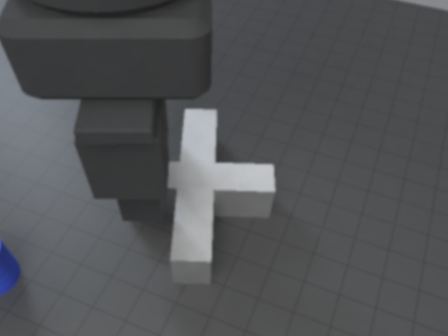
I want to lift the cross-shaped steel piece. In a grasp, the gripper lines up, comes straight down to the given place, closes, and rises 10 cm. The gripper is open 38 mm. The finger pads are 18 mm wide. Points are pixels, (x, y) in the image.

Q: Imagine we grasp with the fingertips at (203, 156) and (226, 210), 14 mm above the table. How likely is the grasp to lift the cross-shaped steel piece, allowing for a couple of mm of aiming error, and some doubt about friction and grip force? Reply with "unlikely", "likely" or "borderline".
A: unlikely
